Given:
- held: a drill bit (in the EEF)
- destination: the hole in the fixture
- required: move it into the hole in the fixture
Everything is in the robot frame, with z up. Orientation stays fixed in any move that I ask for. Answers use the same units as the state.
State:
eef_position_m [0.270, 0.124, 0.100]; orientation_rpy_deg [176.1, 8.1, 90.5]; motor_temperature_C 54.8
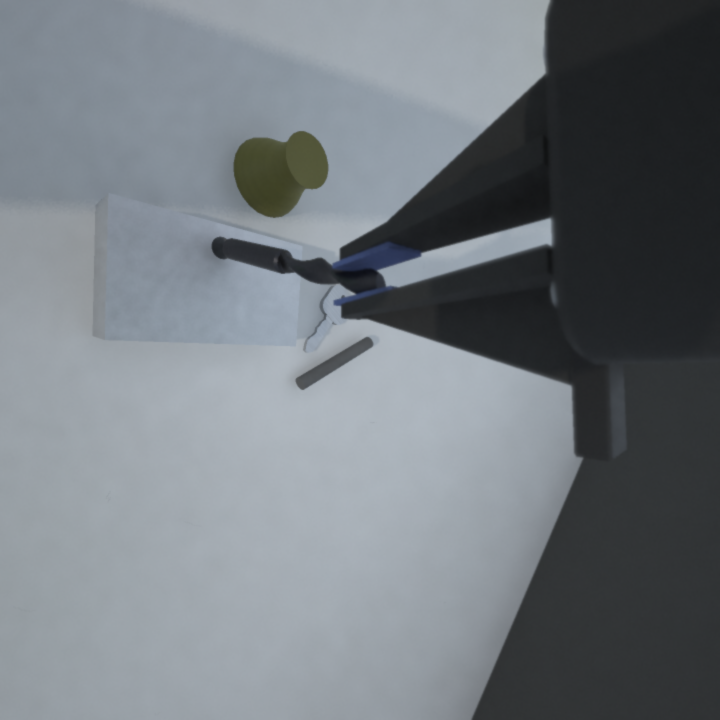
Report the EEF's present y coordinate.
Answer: 0.124

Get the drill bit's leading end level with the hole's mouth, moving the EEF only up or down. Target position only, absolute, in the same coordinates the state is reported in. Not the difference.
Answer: [0.270, 0.124, 0.095]

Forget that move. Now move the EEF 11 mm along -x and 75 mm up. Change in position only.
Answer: [-0.011, 0.000, 0.075]
